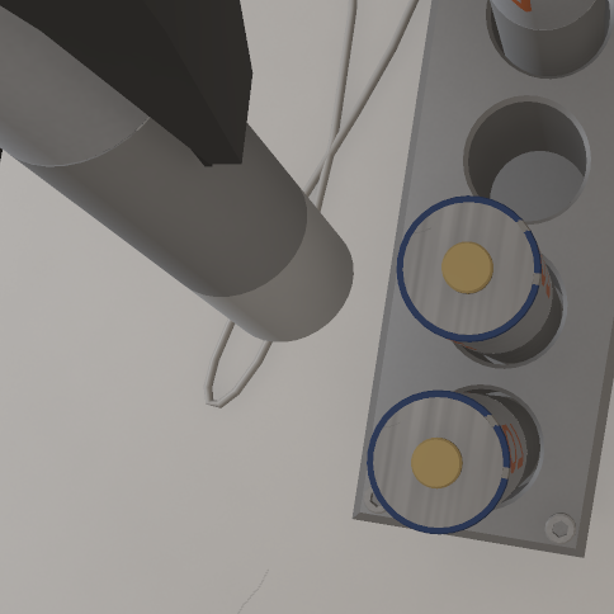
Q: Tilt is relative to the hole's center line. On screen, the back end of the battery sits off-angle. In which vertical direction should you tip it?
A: Down
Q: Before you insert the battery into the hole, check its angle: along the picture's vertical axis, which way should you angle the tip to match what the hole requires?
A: Up
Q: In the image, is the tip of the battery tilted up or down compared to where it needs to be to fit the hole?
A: down
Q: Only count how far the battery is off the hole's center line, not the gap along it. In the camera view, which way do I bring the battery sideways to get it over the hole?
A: To the right
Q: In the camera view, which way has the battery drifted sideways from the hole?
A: To the left
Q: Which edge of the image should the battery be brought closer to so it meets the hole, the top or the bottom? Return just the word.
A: top
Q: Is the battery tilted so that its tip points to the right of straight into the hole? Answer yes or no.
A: yes
